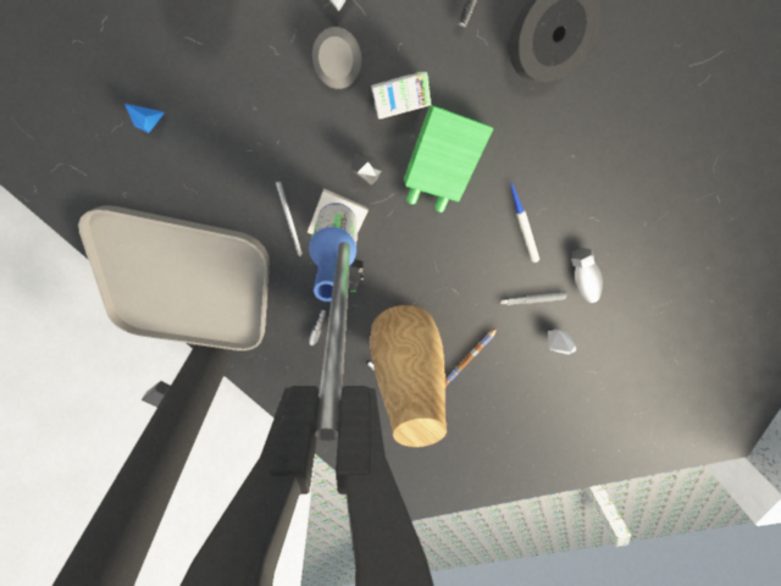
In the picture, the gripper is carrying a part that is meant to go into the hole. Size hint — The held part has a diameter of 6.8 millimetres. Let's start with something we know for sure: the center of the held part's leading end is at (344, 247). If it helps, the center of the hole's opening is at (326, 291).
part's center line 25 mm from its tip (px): (341, 271)
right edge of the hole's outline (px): (336, 292)
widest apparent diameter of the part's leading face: 12 px
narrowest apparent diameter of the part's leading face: 11 px
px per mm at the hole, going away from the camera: 1.3
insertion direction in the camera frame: [-0.04, -0.59, 0.81]
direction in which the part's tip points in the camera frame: [-0.04, -0.59, 0.81]
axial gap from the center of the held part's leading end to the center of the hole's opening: 0.4 mm
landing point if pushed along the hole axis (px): (344, 246)
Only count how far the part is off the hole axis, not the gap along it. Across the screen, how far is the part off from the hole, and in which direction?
6.8 mm to the right
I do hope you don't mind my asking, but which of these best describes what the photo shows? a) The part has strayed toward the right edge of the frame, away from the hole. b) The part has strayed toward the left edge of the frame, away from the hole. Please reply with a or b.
a
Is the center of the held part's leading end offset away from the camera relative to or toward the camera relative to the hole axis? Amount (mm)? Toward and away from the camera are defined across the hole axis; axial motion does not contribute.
32.2 mm toward
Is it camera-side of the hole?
Yes.
